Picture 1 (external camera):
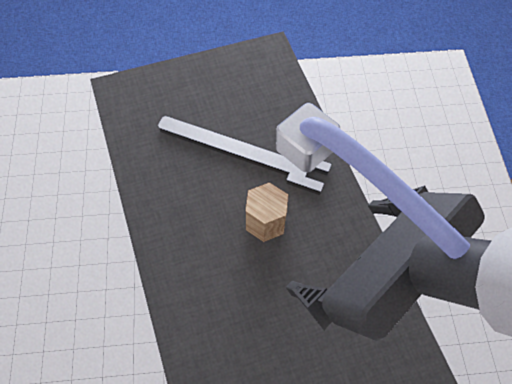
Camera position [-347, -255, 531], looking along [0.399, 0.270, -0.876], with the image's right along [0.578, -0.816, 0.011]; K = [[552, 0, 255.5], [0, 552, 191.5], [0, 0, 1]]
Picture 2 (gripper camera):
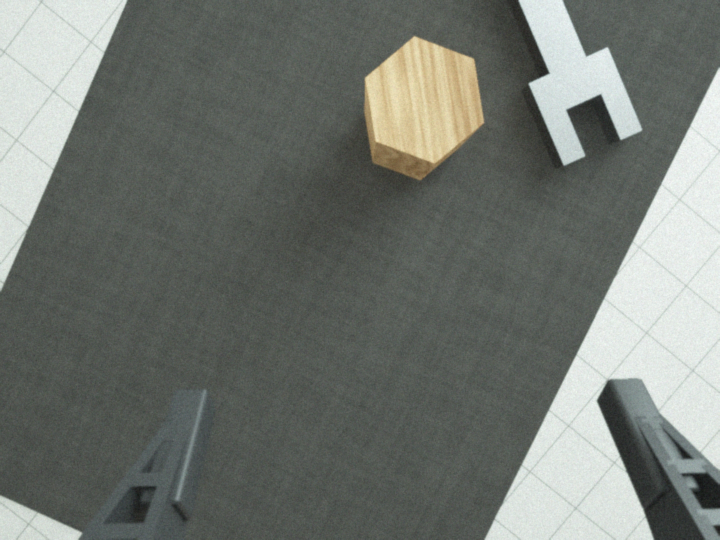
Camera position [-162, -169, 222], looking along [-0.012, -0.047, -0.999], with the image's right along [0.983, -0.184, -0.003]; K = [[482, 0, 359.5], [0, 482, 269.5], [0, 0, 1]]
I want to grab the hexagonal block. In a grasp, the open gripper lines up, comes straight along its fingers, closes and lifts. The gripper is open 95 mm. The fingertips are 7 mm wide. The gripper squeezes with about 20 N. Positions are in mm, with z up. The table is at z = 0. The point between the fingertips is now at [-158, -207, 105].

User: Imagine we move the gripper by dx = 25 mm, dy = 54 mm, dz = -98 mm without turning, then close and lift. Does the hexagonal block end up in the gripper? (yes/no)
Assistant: no

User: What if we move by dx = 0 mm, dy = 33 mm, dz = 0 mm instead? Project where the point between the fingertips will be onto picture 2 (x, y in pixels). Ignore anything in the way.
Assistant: [381, 261]

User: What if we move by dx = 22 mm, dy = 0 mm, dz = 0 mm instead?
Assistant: [495, 378]
